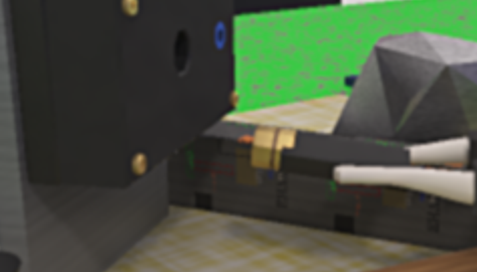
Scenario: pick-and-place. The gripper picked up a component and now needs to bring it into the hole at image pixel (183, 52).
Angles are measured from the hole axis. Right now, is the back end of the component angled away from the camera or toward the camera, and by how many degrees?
Away from the camera, 10.0 degrees
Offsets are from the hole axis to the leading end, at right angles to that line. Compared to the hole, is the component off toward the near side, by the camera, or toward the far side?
Toward the far side, 7.0 mm.
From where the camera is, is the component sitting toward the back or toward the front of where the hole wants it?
back
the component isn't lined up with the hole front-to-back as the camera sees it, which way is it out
back, away from the camera
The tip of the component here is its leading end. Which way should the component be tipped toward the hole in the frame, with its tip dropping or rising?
dropping
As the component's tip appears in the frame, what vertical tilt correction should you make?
Tip tilted down
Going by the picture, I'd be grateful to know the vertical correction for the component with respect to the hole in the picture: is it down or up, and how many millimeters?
Up, 27.0 mm
